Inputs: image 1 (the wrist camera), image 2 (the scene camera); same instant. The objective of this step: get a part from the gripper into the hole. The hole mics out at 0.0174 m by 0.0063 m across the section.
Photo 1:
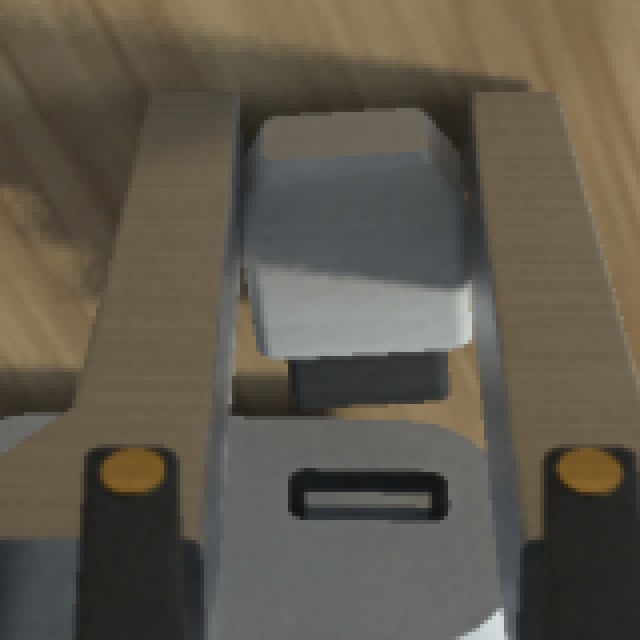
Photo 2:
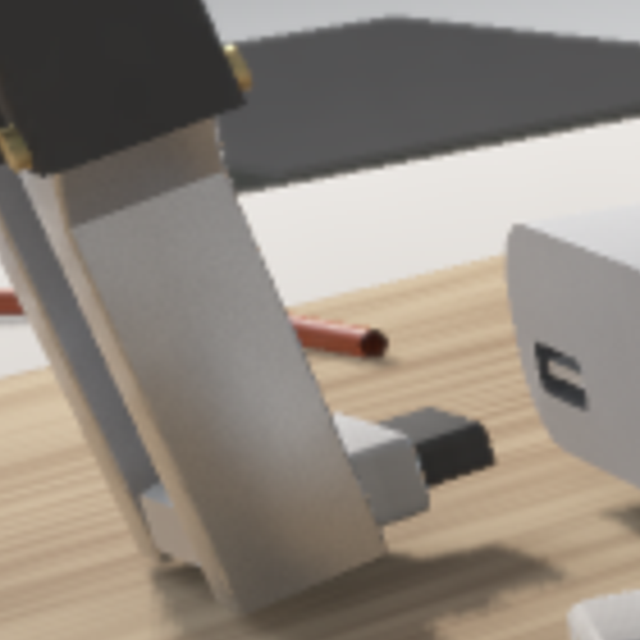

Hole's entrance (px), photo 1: [368, 494]
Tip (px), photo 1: [370, 387]
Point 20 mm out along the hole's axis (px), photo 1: [375, 377]
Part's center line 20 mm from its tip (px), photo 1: [356, 245]
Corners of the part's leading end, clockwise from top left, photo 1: [293, 372], [448, 363], [450, 403], [291, 411]
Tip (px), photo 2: [462, 435]
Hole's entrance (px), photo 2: [560, 376]
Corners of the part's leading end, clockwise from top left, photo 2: [426, 403], [485, 421], [499, 467], [440, 448]
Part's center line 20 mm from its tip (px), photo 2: [296, 490]
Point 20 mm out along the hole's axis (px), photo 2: [387, 409]
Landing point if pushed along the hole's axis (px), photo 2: [568, 414]
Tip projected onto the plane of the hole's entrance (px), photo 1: [366, 458]
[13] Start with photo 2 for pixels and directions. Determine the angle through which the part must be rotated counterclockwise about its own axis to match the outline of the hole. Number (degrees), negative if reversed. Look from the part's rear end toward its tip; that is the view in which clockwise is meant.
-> 0.0
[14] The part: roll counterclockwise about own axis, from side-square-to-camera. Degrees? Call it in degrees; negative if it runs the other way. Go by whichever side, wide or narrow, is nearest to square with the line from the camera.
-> -14.5
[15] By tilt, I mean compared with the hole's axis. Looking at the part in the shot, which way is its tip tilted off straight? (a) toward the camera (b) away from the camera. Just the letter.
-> b
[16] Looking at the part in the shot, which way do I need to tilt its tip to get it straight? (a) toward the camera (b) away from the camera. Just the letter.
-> a
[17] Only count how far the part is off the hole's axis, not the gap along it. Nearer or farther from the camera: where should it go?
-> nearer
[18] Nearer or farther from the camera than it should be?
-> farther
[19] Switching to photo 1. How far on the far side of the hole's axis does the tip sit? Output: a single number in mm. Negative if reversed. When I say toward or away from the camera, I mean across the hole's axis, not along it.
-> 5
